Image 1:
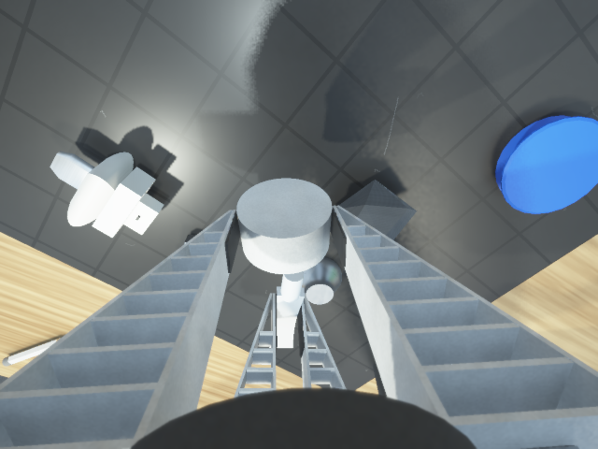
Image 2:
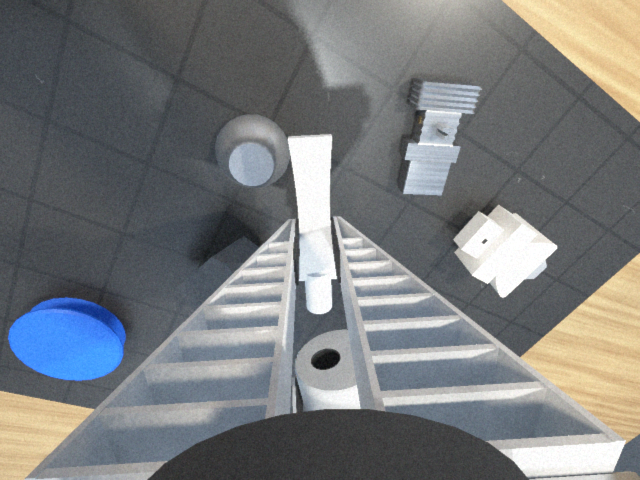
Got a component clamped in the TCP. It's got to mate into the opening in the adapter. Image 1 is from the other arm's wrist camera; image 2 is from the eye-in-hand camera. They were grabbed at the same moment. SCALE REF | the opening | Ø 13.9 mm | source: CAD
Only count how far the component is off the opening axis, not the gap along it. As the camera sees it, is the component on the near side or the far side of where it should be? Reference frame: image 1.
the far side

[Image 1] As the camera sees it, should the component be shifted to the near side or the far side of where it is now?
the near side

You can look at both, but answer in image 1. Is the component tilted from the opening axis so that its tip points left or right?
Right

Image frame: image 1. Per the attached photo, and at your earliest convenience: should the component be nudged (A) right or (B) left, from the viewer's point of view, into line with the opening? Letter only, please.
A

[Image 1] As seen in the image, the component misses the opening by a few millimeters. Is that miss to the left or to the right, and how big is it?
To the left, 2 mm

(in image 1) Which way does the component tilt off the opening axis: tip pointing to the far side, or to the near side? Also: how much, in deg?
Far side, 1 degree
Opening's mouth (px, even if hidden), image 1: (297, 240)
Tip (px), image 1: (293, 273)
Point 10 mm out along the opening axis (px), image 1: (297, 254)
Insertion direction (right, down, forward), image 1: [-0.01, -0.74, -0.67]
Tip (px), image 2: (319, 306)
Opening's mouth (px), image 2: (325, 358)
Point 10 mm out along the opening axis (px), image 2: (322, 343)
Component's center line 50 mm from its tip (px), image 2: (313, 208)
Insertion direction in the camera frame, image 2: [0.18, 0.90, 0.39]
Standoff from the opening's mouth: 30 mm
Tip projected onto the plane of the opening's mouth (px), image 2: (329, 354)
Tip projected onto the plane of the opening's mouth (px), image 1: (292, 237)

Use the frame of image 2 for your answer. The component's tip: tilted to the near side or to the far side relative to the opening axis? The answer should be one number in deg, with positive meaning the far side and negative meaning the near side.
1
